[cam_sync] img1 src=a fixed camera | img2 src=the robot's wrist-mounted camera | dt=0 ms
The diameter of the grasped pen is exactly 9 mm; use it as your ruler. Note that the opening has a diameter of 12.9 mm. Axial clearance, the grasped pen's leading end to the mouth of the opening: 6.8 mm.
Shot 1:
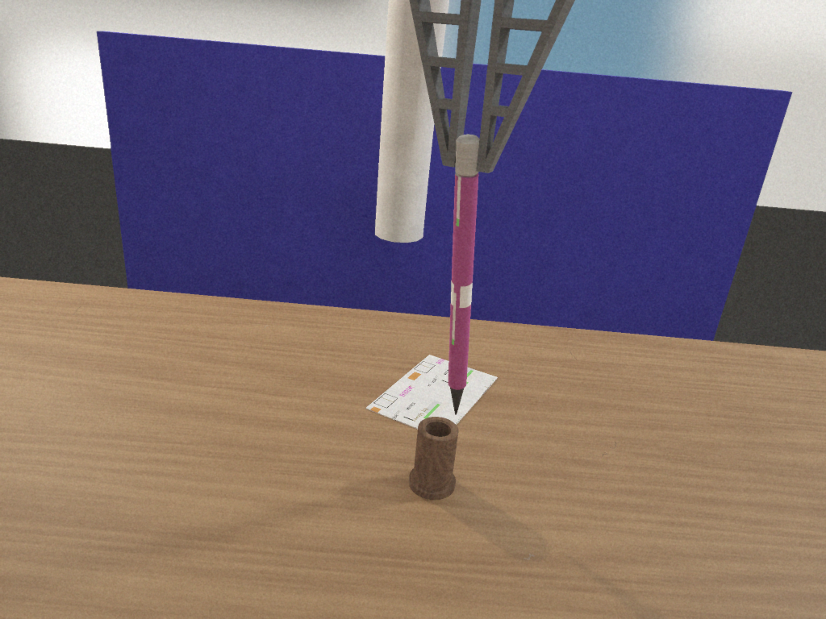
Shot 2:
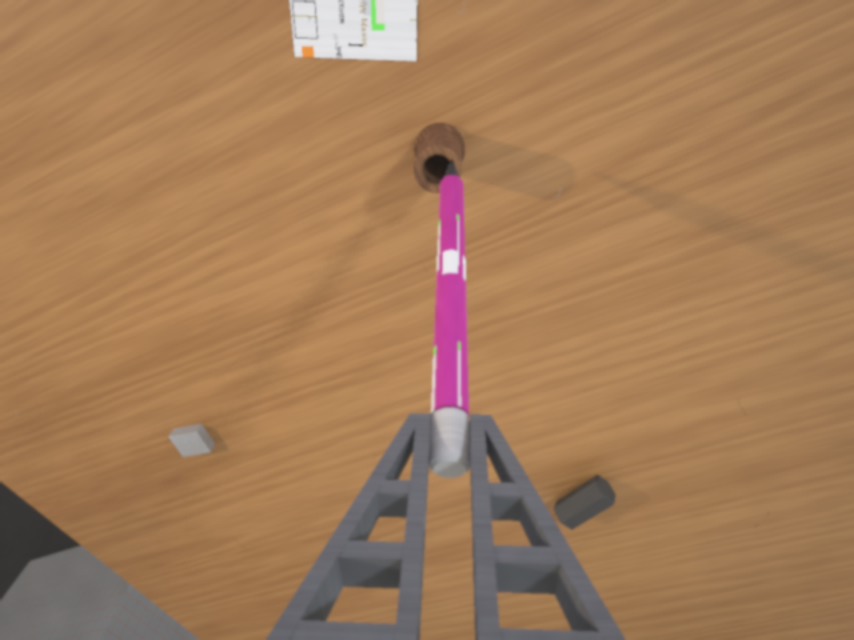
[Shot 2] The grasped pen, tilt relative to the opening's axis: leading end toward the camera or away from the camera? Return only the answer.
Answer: toward

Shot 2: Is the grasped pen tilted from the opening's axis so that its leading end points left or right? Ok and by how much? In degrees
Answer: left, 1 deg

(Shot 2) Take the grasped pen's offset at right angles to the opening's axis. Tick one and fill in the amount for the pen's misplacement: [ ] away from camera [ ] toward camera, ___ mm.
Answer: Toward camera, 6.6 mm

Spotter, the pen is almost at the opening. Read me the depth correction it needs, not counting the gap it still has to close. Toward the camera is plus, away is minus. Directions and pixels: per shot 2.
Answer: -6.6 mm

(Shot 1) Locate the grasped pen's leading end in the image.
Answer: (455, 414)

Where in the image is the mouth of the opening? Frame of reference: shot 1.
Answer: (438, 427)

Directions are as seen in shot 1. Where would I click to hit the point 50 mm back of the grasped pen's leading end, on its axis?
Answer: (459, 334)

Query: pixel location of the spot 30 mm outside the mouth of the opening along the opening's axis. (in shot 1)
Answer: (444, 376)

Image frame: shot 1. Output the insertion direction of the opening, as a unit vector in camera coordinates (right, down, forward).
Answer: [-0.08, 0.91, 0.41]

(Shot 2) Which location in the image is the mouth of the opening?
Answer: (437, 170)

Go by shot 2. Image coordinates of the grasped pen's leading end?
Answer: (452, 160)

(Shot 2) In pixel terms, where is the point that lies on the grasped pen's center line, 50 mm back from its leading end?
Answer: (451, 229)

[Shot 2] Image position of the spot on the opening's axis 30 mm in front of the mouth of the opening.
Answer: (435, 193)

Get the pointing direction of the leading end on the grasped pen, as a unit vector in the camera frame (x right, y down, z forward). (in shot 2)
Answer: [0.04, -0.69, 0.72]

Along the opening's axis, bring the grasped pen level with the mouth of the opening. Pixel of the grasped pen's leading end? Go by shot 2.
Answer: (452, 155)

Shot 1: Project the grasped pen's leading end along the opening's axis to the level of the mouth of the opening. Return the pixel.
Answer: (454, 425)

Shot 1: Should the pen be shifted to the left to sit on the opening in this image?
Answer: Yes
